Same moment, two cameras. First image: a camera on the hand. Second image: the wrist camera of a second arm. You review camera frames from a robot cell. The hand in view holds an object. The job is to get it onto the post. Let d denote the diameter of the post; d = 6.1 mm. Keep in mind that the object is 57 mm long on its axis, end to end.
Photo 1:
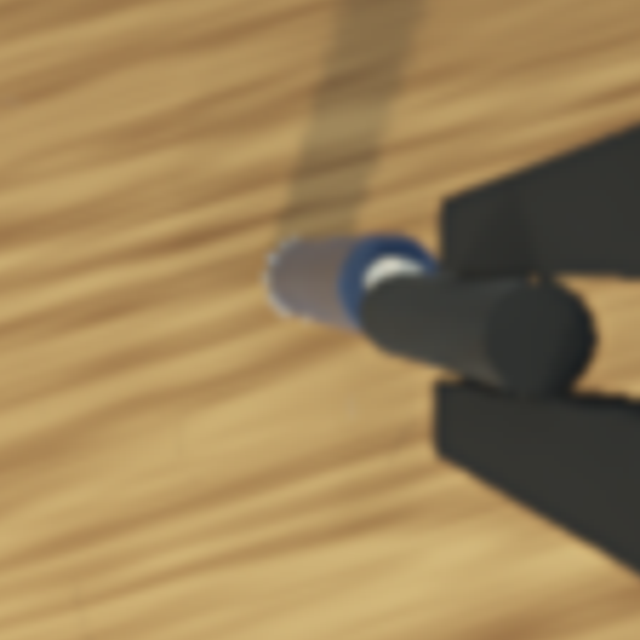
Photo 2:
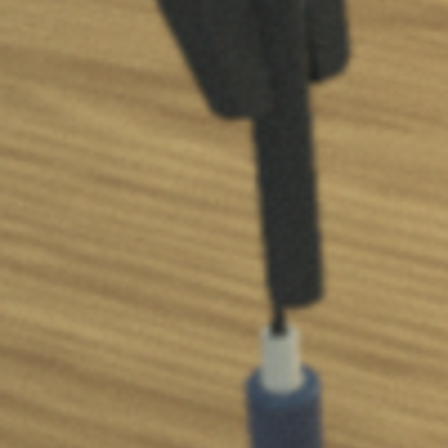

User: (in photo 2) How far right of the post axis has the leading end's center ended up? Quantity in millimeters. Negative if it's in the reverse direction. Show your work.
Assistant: Leading end at (296, 294), post at (277, 300)
Gap along the axis ≈ 0.3 mm
Pushed straight on, it lands at (296, 296)
Its miss has a component of 19.5 px right
Scale that way ≈ 6.59 px/mm
Offset = 19.5 / 6.59 = 3.0 mm
Answer: +3.0
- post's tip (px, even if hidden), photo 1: (413, 288)
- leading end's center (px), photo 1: (400, 314)
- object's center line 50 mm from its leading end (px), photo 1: (518, 334)
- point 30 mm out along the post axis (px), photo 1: (466, 293)
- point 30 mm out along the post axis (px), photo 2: (265, 128)
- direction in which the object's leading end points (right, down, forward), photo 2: [0.07, 0.90, 0.43]
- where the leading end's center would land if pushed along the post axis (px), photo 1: (399, 314)
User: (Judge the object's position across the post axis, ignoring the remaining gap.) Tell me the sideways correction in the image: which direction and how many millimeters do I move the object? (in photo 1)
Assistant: Right, 1.4 mm
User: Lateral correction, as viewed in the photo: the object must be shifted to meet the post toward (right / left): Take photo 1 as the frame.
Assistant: Right
